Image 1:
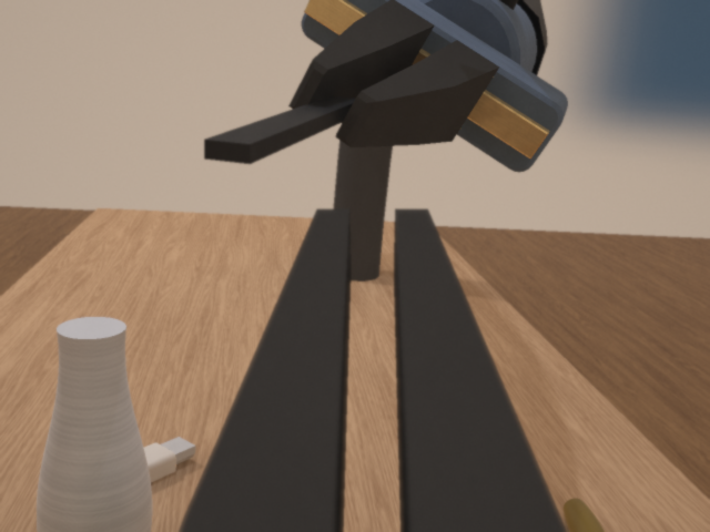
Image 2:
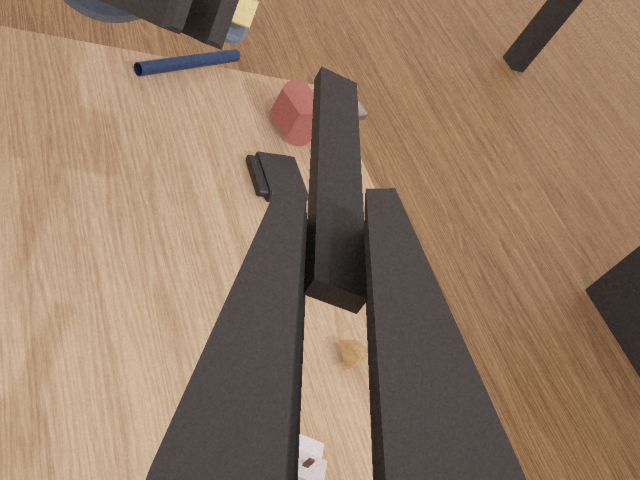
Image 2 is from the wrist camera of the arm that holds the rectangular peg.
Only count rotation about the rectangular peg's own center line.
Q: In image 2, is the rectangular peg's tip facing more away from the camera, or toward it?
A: away
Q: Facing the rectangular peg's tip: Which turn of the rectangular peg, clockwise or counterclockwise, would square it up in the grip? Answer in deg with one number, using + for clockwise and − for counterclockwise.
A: 27
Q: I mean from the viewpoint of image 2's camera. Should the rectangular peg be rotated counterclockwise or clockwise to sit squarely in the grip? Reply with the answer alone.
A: counterclockwise
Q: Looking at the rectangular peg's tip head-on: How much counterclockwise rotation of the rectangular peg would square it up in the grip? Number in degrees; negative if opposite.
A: -27
